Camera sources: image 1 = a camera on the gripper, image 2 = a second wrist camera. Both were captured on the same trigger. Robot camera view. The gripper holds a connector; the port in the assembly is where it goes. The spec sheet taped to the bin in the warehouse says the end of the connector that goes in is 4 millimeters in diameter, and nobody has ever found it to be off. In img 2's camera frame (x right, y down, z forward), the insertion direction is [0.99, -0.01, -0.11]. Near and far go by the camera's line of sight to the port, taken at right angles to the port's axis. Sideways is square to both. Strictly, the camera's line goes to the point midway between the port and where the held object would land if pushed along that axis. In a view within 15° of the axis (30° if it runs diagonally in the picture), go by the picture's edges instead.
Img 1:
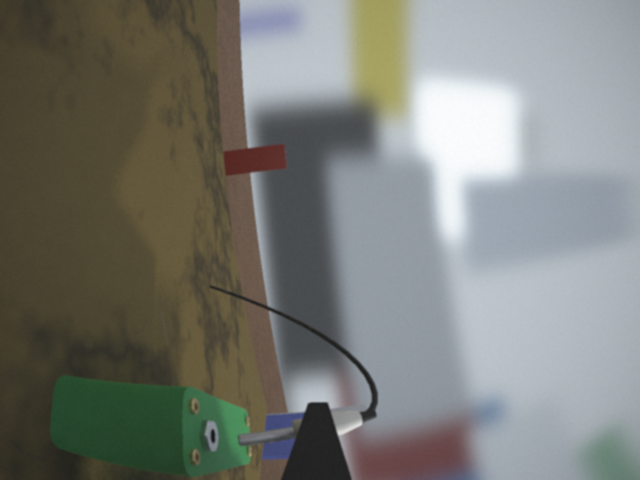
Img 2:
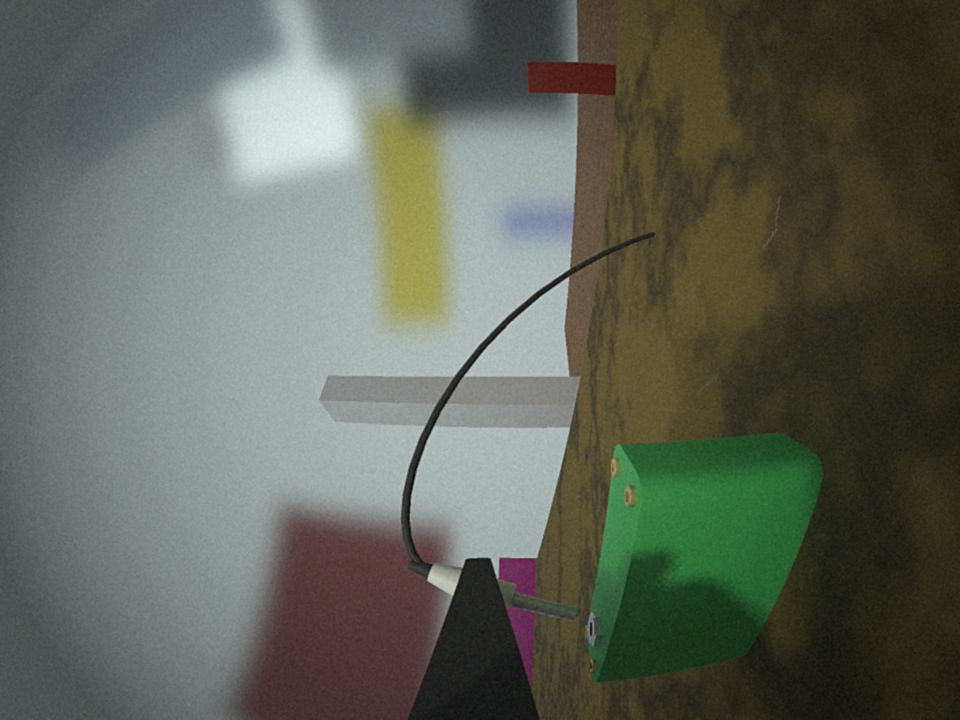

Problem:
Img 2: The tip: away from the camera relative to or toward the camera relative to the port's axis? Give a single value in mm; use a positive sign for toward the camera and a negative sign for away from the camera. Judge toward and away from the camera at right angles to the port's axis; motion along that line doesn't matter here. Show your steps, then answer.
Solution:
Img 2: tip at (576, 614), port at (591, 629)
Img 1: tip at (238, 440), port at (213, 436)
Let g be the gap along the axis, d the offset away from img 2's camera, and s the offset downward in img 2
s ≈ -4.4 mm
In img 2 it looks 3.9 mm out along the axis: 0.98 g + 0.18 d = 3.9
In img 1 it looks 1.3 mm across the axis (down is positive): -0.66 d + 0.75 s = 1.3
Solving: g = 5.3 mm, d = -7.0 mm
So: +7.0
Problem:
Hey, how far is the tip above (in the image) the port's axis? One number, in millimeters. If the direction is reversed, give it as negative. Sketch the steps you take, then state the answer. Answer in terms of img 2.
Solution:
Tip at (576, 614), port at (591, 629)
Gap along the axis ≈ 5.2 mm
Pushed straight in, it lands at (595, 613)
Its miss has a component of 15.2 px up in the image
Scale that way ≈ 3.43 px/mm
Offset = 15.2 / 3.43 = 4.4 mm
So: +4.4
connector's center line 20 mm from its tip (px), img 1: (301, 431)
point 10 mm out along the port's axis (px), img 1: (246, 436)
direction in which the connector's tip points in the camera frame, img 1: [-0.95, 0.04, -0.32]
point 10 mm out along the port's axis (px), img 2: (555, 630)
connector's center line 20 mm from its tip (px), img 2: (503, 596)
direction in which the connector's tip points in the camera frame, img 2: [0.95, 0.27, -0.18]
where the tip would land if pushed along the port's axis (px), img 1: (222, 440)
